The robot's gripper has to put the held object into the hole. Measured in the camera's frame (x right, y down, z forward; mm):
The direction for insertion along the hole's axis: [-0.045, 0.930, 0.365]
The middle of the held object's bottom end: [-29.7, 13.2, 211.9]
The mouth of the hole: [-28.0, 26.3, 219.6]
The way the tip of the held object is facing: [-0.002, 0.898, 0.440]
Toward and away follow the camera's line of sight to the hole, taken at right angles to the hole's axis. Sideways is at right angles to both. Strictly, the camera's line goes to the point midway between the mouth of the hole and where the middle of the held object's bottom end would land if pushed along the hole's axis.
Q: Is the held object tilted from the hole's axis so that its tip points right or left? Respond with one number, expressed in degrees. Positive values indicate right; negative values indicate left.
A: 3
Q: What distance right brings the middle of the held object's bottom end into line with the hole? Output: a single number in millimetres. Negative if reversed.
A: 2.6
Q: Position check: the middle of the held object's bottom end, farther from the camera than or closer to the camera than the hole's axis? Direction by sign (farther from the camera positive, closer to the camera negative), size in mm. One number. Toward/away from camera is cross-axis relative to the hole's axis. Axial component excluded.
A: -2.0
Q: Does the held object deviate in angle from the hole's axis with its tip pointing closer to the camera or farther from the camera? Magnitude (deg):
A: 4 degrees farther
